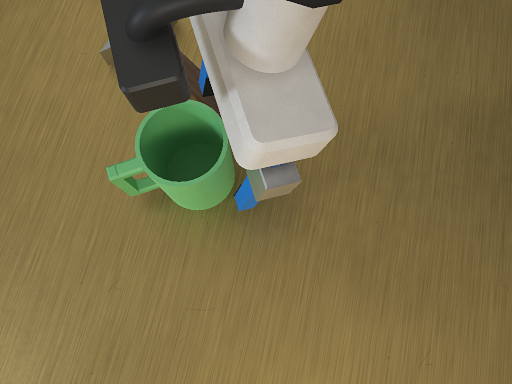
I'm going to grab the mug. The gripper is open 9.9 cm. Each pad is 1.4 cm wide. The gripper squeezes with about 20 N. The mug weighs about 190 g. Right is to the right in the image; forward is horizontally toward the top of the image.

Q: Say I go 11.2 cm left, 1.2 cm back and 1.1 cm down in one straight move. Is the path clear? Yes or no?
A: No
